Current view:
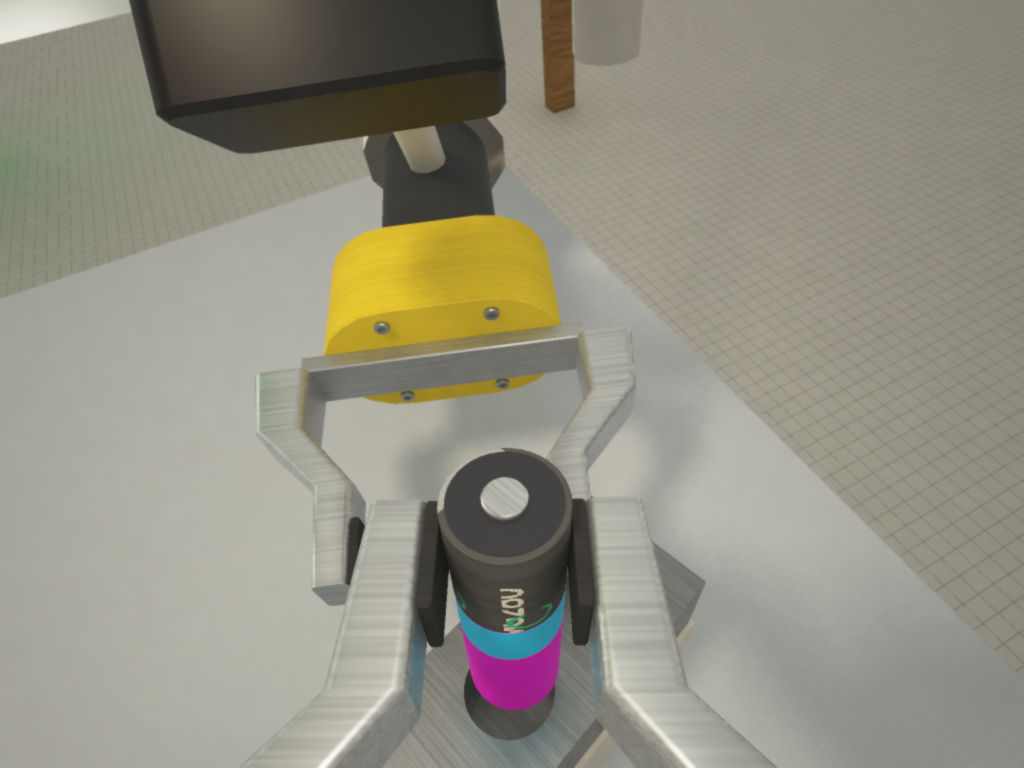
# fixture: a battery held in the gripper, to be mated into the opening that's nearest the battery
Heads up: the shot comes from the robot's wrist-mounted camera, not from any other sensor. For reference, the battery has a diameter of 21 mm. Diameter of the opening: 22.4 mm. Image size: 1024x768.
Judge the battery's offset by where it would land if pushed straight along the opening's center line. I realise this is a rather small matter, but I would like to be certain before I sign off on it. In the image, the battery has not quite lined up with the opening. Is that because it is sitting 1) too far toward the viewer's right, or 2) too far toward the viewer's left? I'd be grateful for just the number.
1
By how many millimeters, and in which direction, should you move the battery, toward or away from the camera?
3 mm toward the camera
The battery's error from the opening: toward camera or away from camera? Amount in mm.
Away from camera, 3 mm.
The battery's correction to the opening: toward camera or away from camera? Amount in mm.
Toward camera, 3 mm.
